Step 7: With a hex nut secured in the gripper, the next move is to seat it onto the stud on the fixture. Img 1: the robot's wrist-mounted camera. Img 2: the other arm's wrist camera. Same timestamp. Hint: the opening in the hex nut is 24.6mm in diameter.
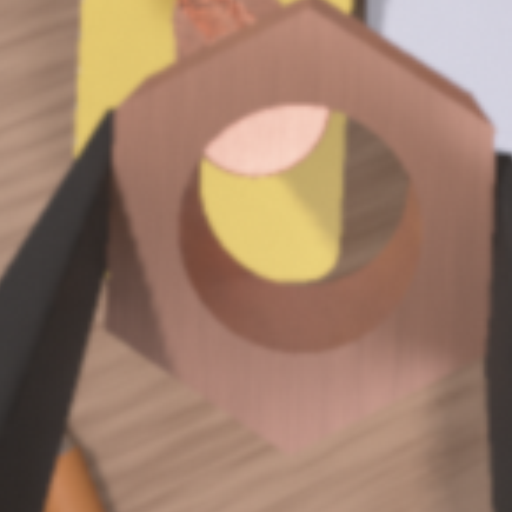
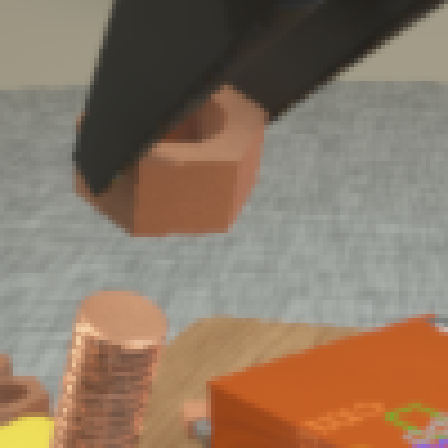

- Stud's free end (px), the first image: [257, 102]
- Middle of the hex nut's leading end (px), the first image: [304, 179]
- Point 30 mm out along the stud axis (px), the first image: [277, 156]
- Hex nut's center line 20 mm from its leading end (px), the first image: [299, 228]
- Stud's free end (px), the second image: [123, 316]
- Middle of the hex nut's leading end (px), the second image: [165, 187]
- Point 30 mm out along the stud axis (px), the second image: [149, 218]
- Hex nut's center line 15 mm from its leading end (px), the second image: [171, 134]
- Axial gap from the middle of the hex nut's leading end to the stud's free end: 38.5 mm
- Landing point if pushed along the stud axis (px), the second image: [131, 314]
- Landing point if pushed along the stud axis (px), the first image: [273, 104]
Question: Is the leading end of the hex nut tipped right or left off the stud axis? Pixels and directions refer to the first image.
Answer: Right
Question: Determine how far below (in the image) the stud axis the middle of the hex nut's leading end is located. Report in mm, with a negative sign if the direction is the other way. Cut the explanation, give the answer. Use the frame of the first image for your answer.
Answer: +0.4
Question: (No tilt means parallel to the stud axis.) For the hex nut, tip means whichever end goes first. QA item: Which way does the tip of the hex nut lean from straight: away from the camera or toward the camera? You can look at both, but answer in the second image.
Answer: The tip leans 4.9° away from the camera.
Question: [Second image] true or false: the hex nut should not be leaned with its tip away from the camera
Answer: true
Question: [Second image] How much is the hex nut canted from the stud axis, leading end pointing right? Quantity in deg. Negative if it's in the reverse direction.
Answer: +7.4
